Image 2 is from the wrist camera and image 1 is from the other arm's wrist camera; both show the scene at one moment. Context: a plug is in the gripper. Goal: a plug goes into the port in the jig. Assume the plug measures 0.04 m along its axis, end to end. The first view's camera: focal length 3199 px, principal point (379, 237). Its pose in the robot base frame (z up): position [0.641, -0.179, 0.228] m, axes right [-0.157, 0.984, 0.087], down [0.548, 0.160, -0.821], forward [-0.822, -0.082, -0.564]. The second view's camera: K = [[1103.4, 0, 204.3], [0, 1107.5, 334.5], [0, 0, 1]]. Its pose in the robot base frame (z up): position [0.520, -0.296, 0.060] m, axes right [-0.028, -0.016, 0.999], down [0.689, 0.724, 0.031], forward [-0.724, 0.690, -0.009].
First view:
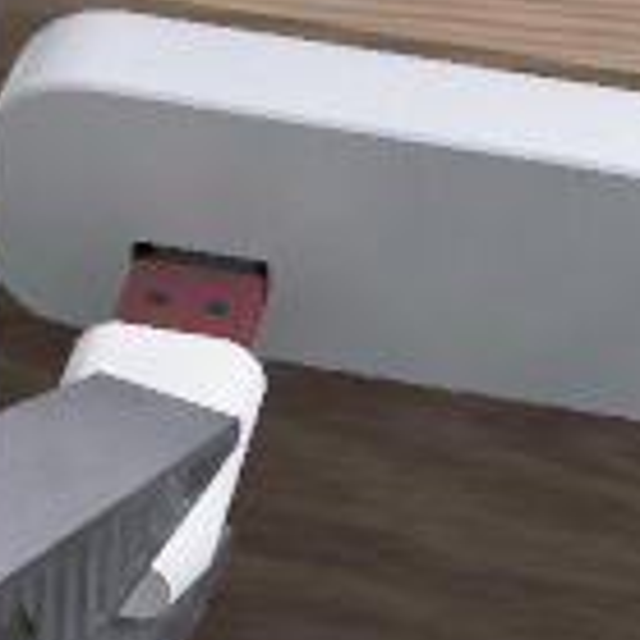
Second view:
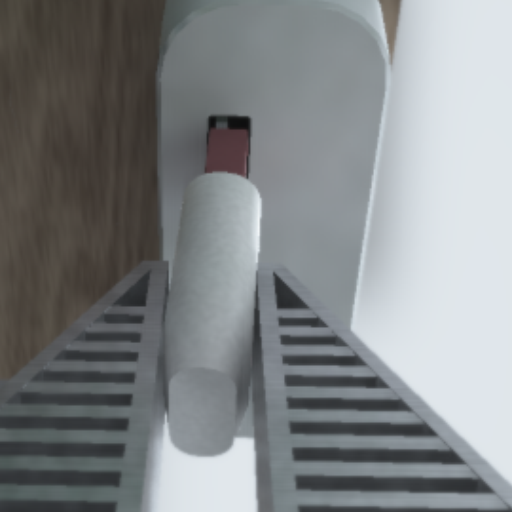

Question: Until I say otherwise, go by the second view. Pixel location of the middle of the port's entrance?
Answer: (228, 160)
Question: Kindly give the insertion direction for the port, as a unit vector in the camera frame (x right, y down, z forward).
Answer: [0.03, -0.69, 0.72]
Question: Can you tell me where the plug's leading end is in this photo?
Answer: (227, 170)
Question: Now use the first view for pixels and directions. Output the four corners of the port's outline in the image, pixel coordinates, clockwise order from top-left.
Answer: (131, 240), (270, 262), (266, 309), (129, 287)
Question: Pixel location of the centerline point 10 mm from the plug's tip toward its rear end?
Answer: (175, 352)
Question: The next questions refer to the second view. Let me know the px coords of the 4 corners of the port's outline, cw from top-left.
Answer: (207, 114), (251, 116), (247, 203), (205, 201)
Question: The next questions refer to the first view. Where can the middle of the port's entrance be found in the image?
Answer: (199, 275)
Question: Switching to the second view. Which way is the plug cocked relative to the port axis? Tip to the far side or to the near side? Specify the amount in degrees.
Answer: 0°
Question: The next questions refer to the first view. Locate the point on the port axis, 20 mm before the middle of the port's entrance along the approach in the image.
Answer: (152, 404)
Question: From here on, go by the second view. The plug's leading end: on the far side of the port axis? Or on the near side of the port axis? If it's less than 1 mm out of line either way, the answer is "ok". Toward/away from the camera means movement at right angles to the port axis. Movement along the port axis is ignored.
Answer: ok
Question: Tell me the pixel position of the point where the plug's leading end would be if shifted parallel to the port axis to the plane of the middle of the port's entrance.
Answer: (228, 162)
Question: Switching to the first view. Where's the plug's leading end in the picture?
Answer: (199, 285)
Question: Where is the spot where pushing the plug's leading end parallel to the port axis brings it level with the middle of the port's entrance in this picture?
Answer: (203, 275)
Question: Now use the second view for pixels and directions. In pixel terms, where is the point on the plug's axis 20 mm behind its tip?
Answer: (216, 276)
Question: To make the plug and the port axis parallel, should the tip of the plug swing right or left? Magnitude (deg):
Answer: 3° left
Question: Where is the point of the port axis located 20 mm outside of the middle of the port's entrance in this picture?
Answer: (225, 265)
